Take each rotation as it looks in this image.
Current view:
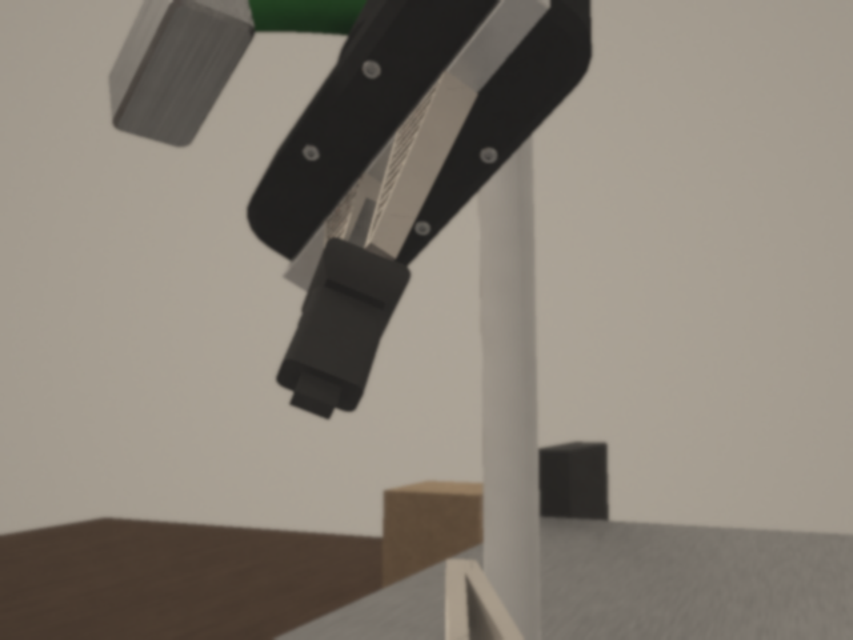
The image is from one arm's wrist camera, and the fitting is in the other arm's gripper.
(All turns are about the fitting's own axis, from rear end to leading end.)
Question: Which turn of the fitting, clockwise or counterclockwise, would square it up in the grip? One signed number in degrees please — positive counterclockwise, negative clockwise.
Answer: -14

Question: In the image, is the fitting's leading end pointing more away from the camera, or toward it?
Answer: toward

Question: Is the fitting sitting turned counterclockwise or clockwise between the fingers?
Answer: counterclockwise
